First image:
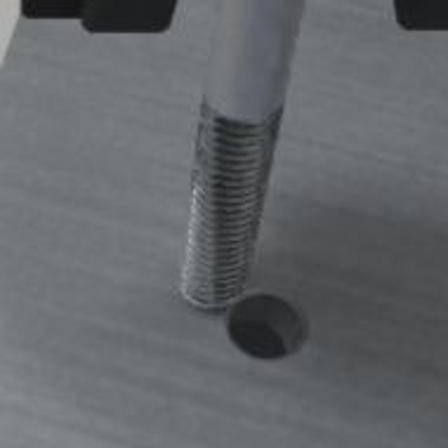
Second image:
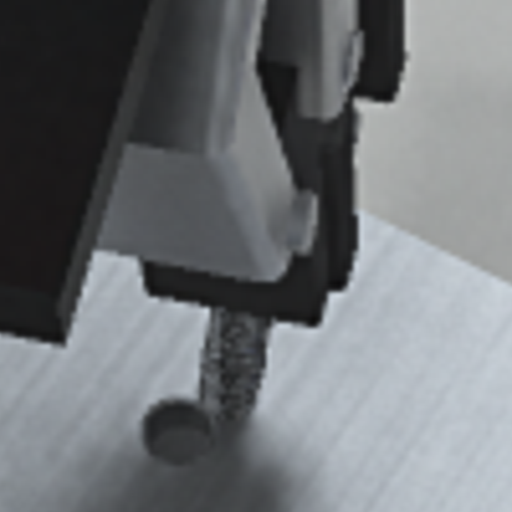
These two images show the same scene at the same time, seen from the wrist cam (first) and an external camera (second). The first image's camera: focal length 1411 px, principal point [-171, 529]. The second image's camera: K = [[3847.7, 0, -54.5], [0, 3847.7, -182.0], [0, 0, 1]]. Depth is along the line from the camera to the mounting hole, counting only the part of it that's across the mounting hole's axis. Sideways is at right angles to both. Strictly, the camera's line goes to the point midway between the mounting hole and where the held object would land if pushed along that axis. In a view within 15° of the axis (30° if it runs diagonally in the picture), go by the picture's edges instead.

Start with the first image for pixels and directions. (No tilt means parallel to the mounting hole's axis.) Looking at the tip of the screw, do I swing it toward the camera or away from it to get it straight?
Away

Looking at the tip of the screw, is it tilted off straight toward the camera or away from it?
Toward

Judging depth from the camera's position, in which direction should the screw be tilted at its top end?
Toward the camera's position

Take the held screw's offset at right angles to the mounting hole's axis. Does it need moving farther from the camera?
No.

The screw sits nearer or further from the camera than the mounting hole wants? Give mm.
Further, 1 mm.

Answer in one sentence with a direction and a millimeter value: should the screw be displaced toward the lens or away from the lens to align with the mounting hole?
It should be displaced 1 mm toward the lens.

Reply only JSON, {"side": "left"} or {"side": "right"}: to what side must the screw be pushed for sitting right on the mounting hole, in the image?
{"side": "right"}

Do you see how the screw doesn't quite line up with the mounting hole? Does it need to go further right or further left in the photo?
It needs to go further right.

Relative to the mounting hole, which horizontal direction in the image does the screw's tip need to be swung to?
Left
